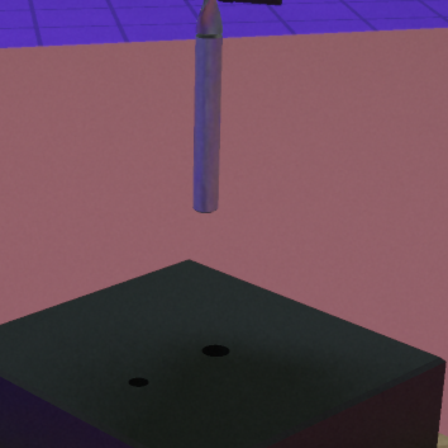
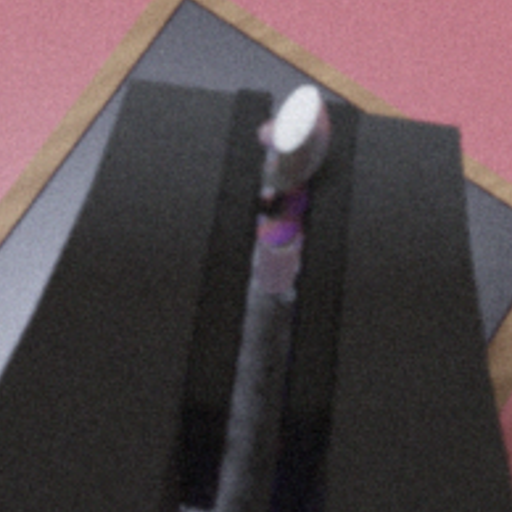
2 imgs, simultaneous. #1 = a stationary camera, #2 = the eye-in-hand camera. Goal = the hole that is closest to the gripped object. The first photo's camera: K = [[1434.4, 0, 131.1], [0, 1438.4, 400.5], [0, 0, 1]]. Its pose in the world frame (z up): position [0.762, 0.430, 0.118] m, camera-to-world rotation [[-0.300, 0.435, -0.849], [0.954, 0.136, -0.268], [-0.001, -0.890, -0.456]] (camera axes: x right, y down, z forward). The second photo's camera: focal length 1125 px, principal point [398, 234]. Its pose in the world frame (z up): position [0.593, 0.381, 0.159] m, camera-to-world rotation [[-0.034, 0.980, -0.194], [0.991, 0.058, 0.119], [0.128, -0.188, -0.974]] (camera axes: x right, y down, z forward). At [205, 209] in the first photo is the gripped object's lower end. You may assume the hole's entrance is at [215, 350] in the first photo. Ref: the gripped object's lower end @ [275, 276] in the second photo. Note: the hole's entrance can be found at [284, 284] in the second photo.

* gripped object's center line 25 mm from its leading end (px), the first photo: [209, 30]
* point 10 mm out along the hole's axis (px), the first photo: [217, 288]
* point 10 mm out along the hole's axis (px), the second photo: [286, 270]
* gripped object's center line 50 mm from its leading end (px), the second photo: [293, 142]
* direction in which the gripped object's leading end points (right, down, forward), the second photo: [-0.13, 0.18, 0.98]
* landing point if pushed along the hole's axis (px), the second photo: [271, 306]
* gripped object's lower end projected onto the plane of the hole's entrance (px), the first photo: [202, 356]
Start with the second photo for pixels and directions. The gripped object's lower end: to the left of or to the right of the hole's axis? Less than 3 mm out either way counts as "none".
none
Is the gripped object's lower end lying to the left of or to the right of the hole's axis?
left
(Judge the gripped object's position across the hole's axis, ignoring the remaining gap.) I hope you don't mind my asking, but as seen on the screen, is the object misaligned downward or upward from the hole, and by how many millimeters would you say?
Downward, 2.6 mm
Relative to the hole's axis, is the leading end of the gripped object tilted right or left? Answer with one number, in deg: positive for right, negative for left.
0.1
